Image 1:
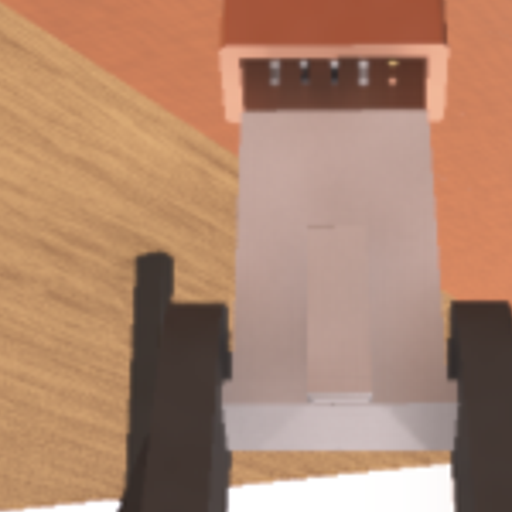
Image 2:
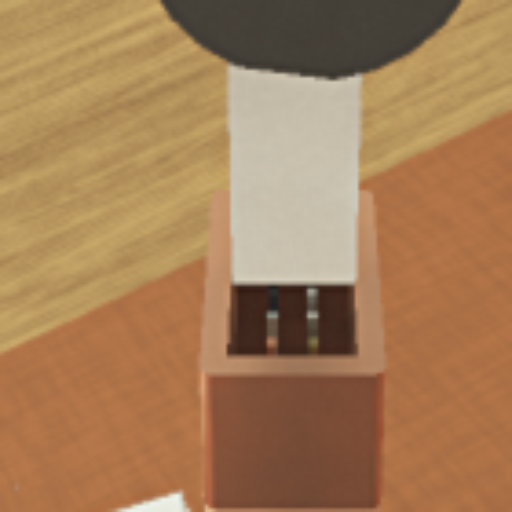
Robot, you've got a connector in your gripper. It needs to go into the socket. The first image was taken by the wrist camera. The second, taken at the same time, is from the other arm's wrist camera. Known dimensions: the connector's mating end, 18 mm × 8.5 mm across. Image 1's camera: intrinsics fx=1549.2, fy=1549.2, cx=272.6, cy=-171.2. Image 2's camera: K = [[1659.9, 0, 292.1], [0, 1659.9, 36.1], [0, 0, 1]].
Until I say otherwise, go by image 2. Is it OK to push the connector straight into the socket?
Yes. It's lined up and straight, so guide it straight in.
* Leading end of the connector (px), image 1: (334, 133)
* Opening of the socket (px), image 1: (334, 85)
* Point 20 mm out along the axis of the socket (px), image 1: (336, 263)
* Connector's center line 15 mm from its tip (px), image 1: (337, 272)
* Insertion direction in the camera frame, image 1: [0.02, -0.70, 0.71]
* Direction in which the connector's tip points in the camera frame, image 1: [0.01, -0.70, 0.71]
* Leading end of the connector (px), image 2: (293, 210)
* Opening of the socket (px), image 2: (292, 275)
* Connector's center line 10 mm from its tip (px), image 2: (294, 94)
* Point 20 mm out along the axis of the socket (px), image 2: (292, 44)
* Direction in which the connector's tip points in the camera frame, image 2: [0.00, 0.87, 0.49]
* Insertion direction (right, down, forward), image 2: [0.00, 0.87, 0.49]
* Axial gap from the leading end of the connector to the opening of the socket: 5.9 mm
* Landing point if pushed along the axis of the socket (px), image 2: (293, 275)
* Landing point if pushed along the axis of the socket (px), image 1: (334, 84)
